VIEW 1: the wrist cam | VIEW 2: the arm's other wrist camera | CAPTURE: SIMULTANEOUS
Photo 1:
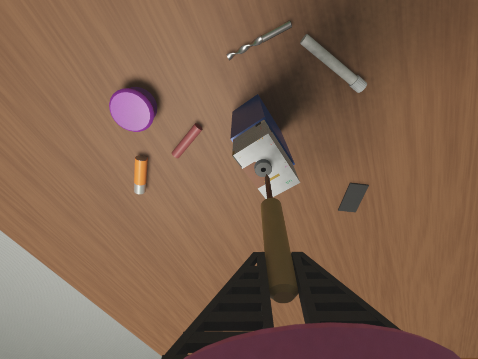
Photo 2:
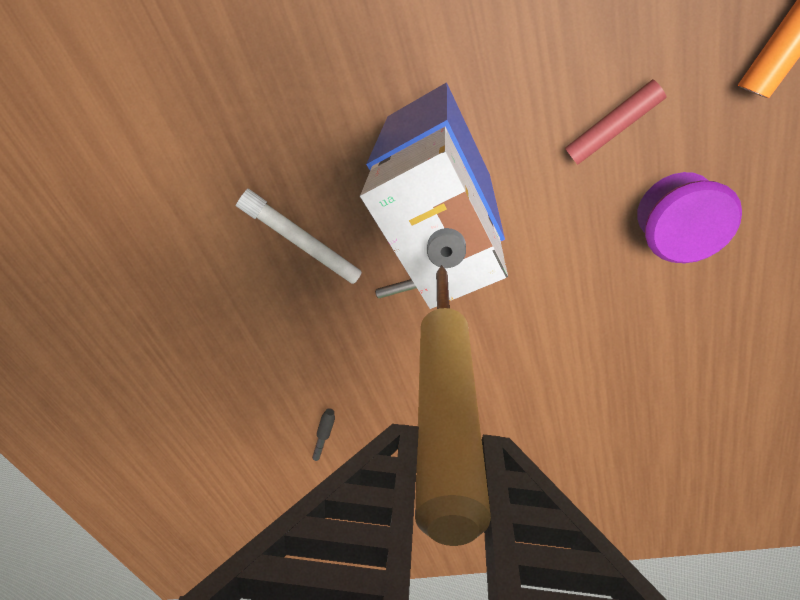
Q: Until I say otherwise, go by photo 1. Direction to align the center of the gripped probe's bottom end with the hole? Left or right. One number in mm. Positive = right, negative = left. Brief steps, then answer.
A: Tip at (266, 174), hole at (263, 169)
Gap along the axis ≈ 8.0 mm
Pushed straight in, it lands at (265, 168)
Its miss has a component of 2.2 px right
Scale that way ≈ 1.38 px/mm
Offset = 2.2 / 1.38 = 1.6 mm
So: -1.6
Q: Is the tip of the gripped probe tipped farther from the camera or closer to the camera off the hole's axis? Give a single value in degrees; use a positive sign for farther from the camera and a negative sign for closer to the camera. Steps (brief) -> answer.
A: If it were straight, the gripped probe would be seen about 31° from end-on
It's seen about 33° from end-on
Its rear end leans 33 - 31 = 2° farther from the camera, so its tip points closer to the camera
So: -2
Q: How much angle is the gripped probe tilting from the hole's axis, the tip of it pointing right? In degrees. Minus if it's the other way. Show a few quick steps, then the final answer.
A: Tip at (266, 174)
50 mm back along its center line: (273, 225)
If it were straight, that would be at (276, 223)
The difference has a component of 2.8 px left
At about 1.92 px/mm, that's 2.8 / 1.92 = 1.5 mm
Its rear end leans asin(1.5 / 50) = 2° that way, so its tip points right
So: 2
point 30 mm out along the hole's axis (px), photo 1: (267, 193)
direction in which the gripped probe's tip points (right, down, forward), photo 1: [0.02, -0.55, 0.83]
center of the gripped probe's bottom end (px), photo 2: (441, 265)
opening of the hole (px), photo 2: (446, 251)
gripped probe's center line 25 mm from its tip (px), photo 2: (443, 308)
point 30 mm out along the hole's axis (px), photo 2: (446, 302)
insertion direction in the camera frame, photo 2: [0.08, -0.54, 0.83]
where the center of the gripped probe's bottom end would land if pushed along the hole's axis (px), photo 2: (441, 253)
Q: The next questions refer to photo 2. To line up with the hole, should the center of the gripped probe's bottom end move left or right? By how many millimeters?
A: 1.5 mm right
